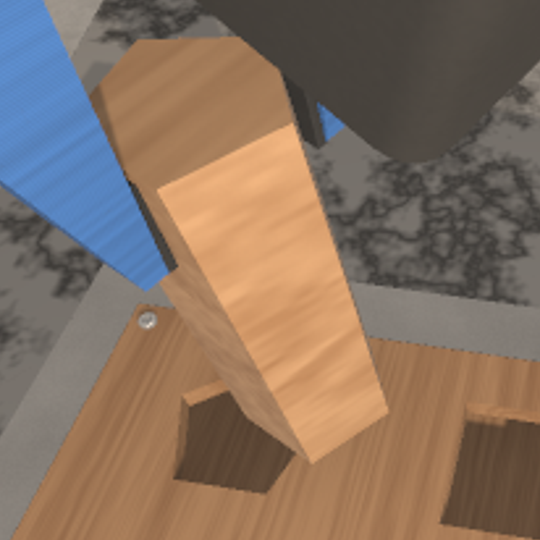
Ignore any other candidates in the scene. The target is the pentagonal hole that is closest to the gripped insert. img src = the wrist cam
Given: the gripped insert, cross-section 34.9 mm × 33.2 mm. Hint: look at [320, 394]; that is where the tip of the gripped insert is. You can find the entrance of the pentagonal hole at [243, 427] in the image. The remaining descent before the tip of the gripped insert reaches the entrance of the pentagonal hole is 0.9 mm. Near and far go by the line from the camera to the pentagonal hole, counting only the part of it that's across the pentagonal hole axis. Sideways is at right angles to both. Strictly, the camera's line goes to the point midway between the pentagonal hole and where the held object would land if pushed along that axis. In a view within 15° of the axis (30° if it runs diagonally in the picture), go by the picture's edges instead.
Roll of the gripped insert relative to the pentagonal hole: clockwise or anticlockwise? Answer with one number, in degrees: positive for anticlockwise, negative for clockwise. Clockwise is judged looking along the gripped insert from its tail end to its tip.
-25
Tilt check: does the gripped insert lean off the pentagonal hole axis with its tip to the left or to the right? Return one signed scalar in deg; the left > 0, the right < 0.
-2
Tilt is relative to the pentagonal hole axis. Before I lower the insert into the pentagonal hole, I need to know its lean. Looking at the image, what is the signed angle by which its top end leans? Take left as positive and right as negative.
2°
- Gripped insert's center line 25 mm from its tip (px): [296, 342]
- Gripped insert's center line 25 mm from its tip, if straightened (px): [301, 340]
